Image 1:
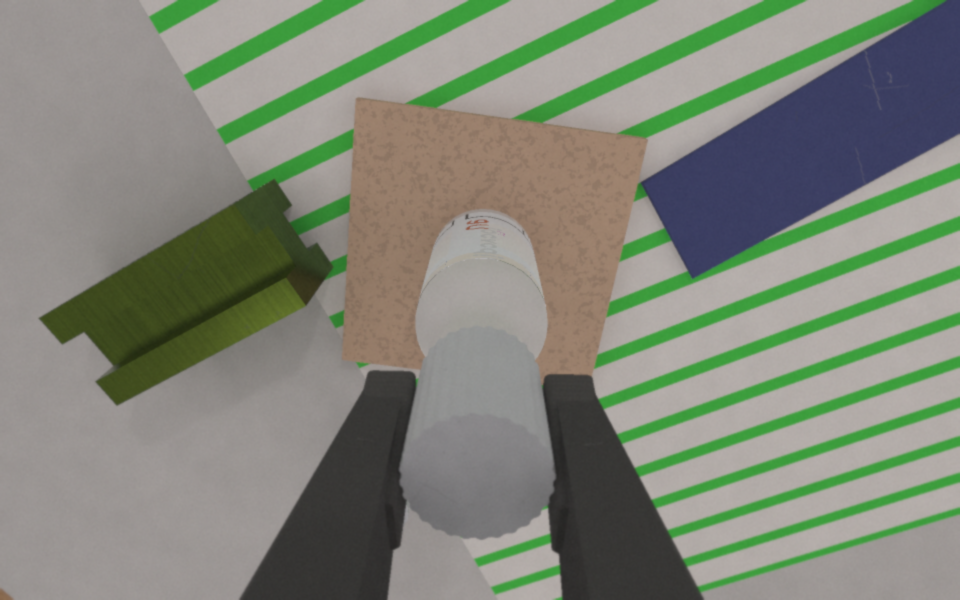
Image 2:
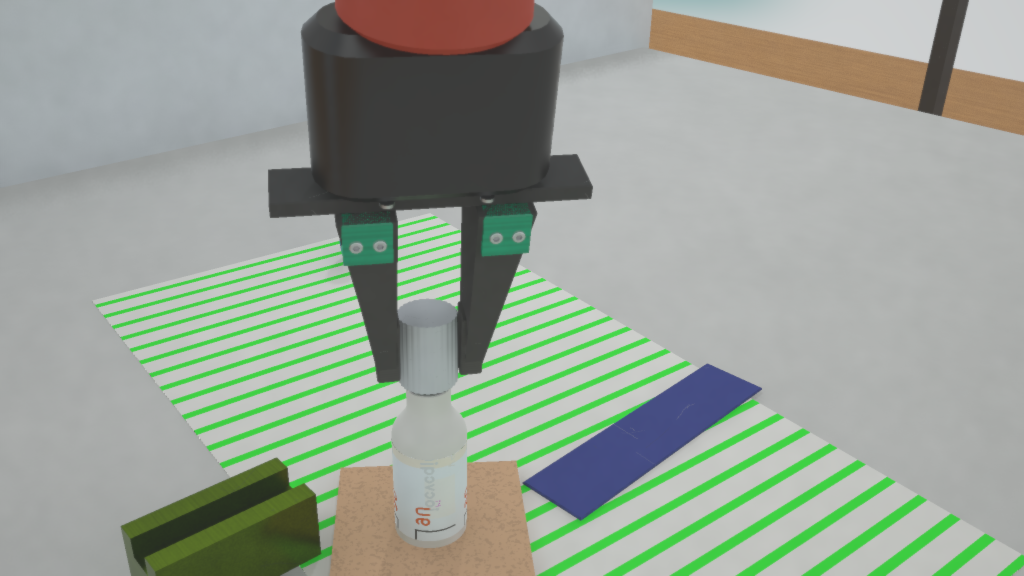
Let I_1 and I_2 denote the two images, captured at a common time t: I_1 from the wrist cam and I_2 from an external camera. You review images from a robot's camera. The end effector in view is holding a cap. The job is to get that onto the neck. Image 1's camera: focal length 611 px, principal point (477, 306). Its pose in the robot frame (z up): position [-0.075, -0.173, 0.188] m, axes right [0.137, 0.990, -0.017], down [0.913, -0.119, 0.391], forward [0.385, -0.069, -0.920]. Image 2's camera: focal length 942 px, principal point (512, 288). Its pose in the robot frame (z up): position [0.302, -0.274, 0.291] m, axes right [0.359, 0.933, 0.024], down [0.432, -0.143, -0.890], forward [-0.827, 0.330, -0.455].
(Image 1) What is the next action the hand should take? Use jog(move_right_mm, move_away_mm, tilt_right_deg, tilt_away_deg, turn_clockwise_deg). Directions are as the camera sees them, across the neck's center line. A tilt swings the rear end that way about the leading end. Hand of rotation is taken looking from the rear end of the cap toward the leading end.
jog(0.0, 0.0, 0, 0, 0)
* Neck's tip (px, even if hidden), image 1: (480, 372)
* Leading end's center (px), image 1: (479, 380)
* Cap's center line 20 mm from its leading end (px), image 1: (478, 438)
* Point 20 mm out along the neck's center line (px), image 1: (478, 428)
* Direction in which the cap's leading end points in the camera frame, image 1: [0.02, -0.39, 0.92]
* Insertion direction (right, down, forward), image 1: [0.02, -0.39, 0.92]
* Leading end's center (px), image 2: (428, 378)
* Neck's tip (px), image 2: (428, 384)
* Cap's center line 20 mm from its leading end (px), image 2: (427, 336)
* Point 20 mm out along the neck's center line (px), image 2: (427, 342)
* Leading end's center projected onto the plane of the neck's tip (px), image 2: (428, 384)
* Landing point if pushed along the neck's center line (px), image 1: (480, 372)

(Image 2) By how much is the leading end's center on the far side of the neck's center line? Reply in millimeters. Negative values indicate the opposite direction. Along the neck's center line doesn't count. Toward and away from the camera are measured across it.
0.0
